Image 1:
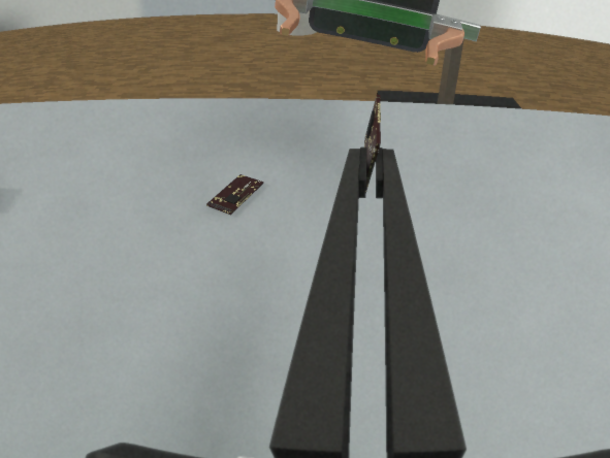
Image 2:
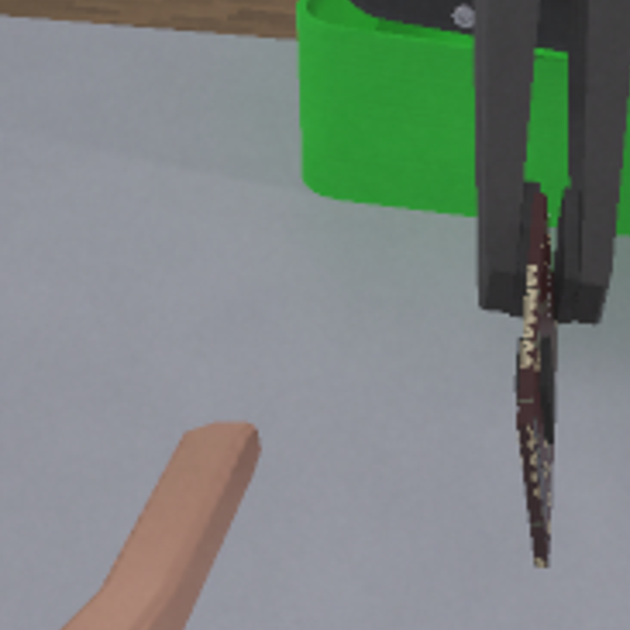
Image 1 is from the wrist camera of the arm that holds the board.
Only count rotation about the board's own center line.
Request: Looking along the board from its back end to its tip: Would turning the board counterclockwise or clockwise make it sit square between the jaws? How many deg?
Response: Counterclockwise, 13.1 deg

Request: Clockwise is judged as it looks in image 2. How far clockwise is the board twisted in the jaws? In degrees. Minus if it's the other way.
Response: -13.1

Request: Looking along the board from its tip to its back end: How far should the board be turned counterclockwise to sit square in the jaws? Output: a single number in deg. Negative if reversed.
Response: -13.1

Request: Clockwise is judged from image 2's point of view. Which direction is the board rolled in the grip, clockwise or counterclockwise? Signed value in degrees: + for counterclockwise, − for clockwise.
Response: 13.1
